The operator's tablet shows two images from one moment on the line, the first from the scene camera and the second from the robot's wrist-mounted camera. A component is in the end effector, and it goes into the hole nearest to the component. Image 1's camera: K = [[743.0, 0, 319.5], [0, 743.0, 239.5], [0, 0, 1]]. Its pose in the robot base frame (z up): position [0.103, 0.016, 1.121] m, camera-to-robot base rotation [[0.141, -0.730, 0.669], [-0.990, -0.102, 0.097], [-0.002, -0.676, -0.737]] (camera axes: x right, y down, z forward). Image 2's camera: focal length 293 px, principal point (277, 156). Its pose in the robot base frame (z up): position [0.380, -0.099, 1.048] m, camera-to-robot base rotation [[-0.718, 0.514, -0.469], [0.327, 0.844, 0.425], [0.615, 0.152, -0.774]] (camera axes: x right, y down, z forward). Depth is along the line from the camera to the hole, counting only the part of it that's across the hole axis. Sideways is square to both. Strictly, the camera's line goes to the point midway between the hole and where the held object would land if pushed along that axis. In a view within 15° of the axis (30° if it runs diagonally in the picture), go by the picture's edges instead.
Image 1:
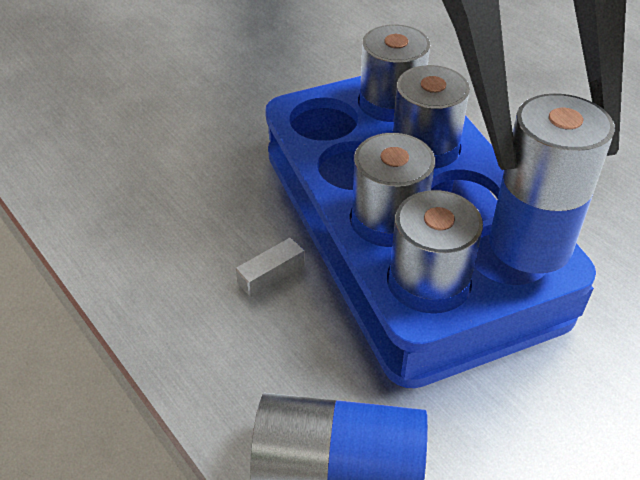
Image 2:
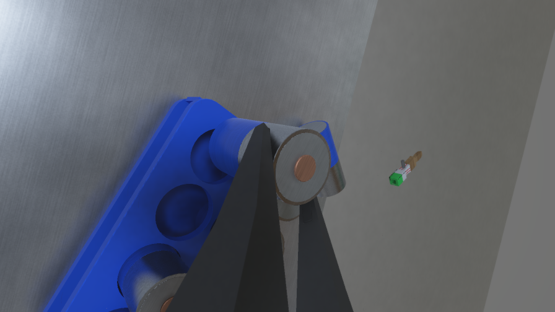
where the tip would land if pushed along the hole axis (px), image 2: (223, 143)
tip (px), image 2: (235, 146)
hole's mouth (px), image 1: (508, 252)
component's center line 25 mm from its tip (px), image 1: (543, 197)
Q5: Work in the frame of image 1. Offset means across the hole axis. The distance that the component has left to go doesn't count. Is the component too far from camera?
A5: No
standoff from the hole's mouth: 14.5 mm
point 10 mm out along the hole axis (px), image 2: (225, 159)
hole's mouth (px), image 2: (217, 156)
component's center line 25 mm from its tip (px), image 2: (258, 153)
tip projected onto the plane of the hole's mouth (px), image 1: (523, 267)
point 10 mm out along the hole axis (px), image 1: (513, 236)
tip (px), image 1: (530, 243)
